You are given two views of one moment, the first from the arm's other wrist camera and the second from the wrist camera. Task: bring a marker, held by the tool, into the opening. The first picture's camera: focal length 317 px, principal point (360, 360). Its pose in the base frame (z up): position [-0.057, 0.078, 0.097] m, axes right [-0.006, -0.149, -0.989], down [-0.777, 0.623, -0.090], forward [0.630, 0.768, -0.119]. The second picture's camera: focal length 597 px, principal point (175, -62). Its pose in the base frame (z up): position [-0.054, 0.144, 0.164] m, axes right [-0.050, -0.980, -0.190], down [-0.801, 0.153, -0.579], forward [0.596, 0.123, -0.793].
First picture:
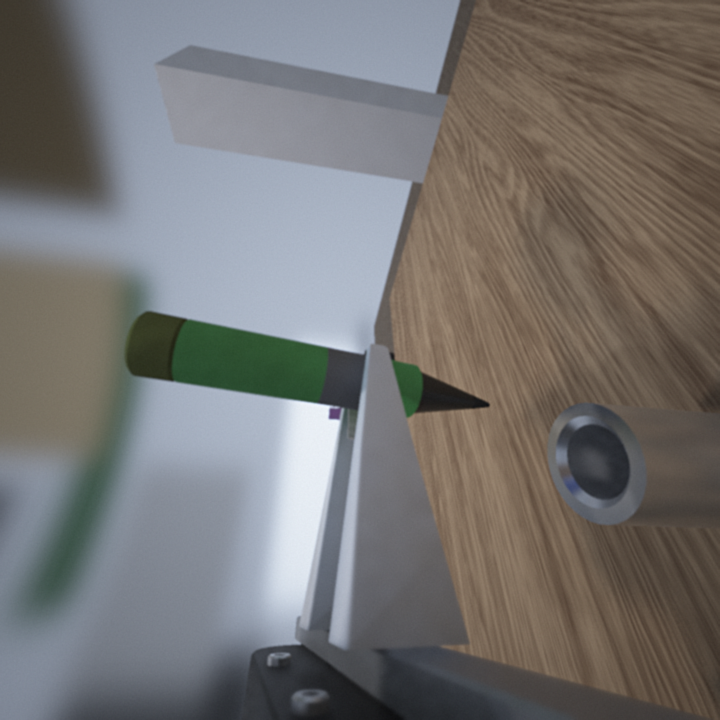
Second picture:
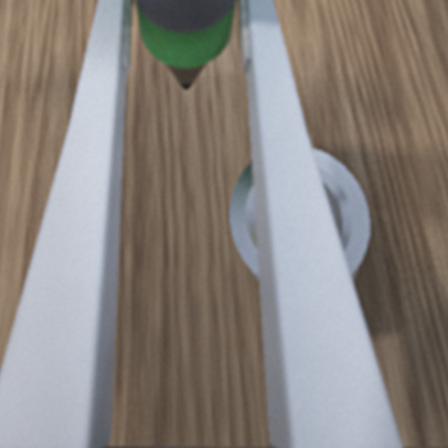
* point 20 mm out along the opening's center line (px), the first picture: (510, 455)
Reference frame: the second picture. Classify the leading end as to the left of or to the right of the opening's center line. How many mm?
left, 13.3 mm
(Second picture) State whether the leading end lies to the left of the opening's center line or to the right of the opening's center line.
left
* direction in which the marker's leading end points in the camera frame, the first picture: [0.95, 0.19, 0.25]
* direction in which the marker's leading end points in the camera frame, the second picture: [0.02, 0.59, 0.81]
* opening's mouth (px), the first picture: (588, 460)
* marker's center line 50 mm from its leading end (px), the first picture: (346, 379)
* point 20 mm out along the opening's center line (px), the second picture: (294, 191)
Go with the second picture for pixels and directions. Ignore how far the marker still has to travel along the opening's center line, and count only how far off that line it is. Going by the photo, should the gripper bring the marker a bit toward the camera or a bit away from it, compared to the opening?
A bit toward the camera, 30.2 mm.
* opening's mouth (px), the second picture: (297, 214)
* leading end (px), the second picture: (186, 86)
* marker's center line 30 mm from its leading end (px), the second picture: (185, 22)
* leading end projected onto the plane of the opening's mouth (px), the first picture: (512, 406)
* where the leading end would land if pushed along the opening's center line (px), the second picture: (192, 100)
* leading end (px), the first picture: (488, 405)
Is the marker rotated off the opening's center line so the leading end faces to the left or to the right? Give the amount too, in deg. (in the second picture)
left, 9°
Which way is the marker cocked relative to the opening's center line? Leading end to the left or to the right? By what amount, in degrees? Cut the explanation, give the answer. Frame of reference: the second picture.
left, 9°
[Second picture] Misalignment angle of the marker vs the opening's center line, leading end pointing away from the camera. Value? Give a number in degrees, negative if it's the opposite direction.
3
